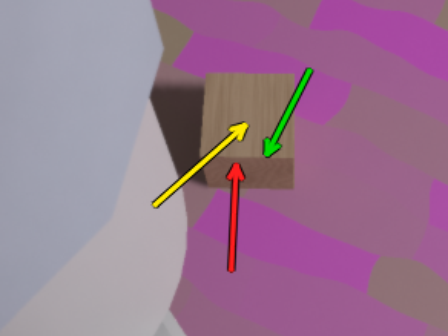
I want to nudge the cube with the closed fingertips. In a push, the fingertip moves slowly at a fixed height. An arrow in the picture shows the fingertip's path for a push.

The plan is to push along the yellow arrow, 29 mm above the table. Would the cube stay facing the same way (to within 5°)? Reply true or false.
true
